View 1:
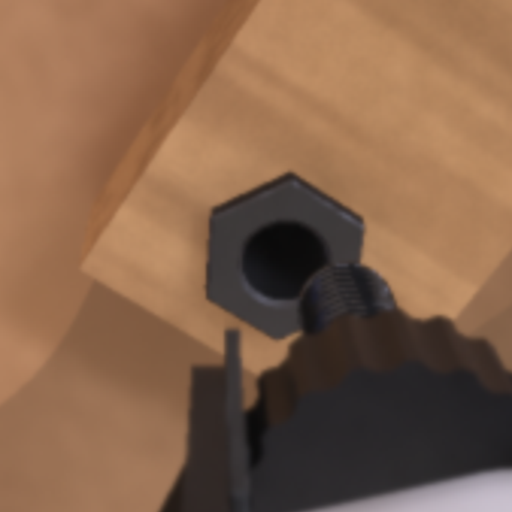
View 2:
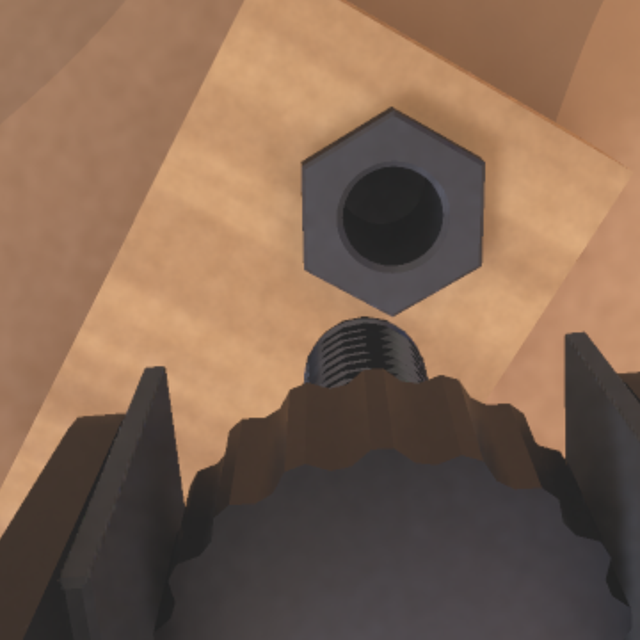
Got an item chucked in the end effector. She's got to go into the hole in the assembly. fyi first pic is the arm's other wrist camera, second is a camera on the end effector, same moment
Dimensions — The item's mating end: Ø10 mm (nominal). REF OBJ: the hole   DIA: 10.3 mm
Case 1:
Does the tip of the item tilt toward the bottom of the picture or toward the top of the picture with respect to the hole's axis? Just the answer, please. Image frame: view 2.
up
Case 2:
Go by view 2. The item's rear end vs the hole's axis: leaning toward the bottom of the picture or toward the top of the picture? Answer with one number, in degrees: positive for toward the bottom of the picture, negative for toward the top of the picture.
2
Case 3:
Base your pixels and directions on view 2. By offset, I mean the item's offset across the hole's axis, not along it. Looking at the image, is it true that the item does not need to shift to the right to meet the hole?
No
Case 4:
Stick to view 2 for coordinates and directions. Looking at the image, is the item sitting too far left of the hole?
Yes
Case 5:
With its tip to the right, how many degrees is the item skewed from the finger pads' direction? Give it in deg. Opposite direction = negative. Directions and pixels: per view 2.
1
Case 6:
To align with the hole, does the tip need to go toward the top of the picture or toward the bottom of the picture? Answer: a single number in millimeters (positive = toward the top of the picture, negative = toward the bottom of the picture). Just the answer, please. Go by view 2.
7.0
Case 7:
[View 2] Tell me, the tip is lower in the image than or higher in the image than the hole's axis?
lower
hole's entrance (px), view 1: (284, 264)
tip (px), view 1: (345, 305)
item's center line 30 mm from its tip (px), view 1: (385, 448)
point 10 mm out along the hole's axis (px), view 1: (289, 298)
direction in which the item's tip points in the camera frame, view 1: [-0.01, -0.40, 0.92]
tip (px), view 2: (364, 371)
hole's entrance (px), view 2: (393, 218)
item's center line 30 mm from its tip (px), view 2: (383, 569)
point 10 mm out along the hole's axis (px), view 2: (400, 241)
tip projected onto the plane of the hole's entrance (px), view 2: (353, 284)
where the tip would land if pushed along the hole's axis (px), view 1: (324, 212)
